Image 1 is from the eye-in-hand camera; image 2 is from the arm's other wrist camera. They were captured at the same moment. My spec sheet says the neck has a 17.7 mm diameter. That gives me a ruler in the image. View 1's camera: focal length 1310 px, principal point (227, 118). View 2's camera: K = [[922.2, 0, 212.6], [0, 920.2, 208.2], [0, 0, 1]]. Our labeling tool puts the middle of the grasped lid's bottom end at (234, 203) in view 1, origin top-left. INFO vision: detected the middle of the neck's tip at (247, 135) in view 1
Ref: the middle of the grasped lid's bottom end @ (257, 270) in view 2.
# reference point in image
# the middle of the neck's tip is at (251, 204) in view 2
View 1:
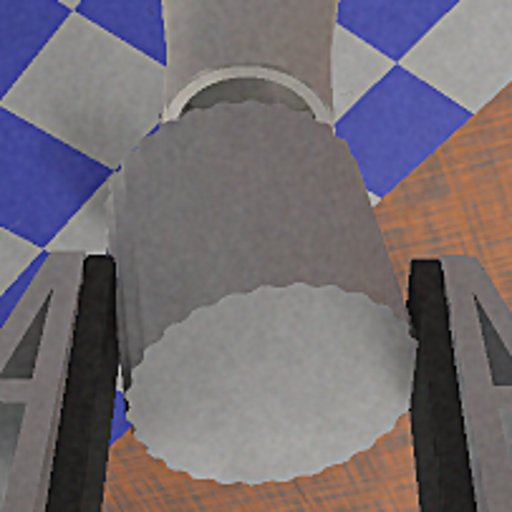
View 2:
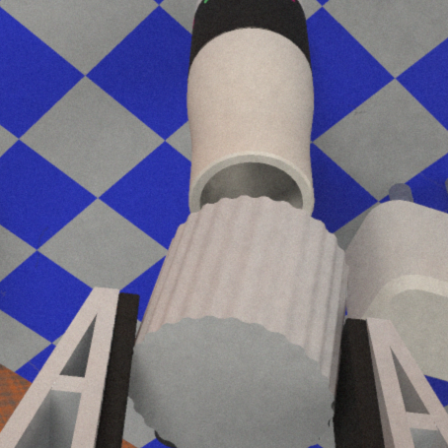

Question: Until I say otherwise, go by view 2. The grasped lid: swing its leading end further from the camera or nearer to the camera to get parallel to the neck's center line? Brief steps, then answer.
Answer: Leading end at (257, 270)
20 mm back along its center line: (231, 379)
If it were straight, that would be at (259, 386)
The difference has a component of 5.1 px nearer to the camera
At about 5.85 px/mm, that's 5.1 / 5.85 = 0.9 mm
Its rear end leans asin(0.9 / 20) = 3° that way, so its leading end points further from the camera
=> nearer

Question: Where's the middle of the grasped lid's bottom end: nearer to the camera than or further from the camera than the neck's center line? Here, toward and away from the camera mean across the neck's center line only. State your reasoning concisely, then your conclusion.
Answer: View 2: leading end at (257, 270), neck at (251, 204)
View 1: leading end at (234, 203), neck at (247, 135)
Let g be the gap along the axis, d the offset away from view 2's camera, and s the offset to the right in view 2
s ≈ 0.8 mm
In view 2 it looks 8.7 mm out along the axis: 0.61 g + 0.79 d = 8.7
In view 1 it looks 6.3 mm out along the axis: 0.62 g - 0.77 d + 0.15 s = 6.3
Solving: g = 12.1 mm, d = 1.7 mm
=> further

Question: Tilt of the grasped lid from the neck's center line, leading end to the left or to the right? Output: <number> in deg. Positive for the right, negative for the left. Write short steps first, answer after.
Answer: Leading end at (257, 270)
20 mm back along its center line: (231, 379)
If it were straight, that would be at (259, 386)
The difference has a component of 28.2 px to the left
At about 8.74 px/mm, that's 28.2 / 8.74 = 3.2 mm
Its rear end leans asin(3.2 / 20) = 9° that way, so its leading end points to the right
=> +9
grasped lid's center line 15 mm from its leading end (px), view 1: (260, 321)
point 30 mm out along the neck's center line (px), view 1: (241, 360)
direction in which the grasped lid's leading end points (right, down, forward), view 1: [-0.14, -0.61, 0.78]
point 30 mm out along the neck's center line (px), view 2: (252, 363)
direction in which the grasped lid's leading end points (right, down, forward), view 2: [0.19, -0.57, 0.80]
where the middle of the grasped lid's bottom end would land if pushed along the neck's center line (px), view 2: (256, 213)
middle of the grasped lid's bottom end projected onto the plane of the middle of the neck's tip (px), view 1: (236, 123)
